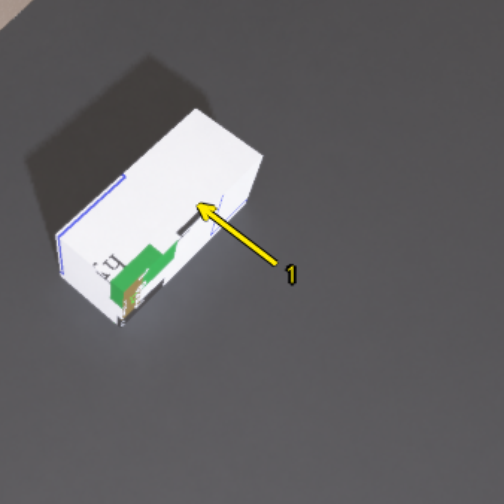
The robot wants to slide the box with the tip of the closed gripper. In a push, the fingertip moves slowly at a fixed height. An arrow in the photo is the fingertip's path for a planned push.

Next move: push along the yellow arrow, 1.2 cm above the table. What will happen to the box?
It slides, and turns counterclockwise by about 35° (seen from above).
